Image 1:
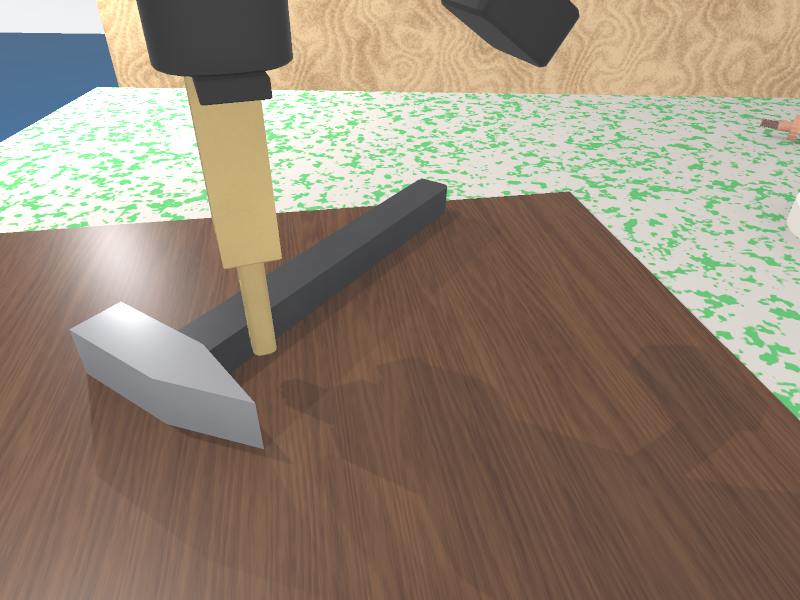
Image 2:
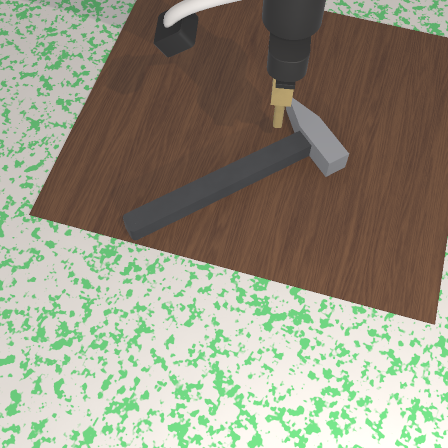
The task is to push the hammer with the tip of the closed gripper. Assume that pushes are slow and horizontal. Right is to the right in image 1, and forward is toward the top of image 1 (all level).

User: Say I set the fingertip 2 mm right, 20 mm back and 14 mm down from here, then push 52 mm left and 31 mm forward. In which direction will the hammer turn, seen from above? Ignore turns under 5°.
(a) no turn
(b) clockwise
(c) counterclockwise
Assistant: a
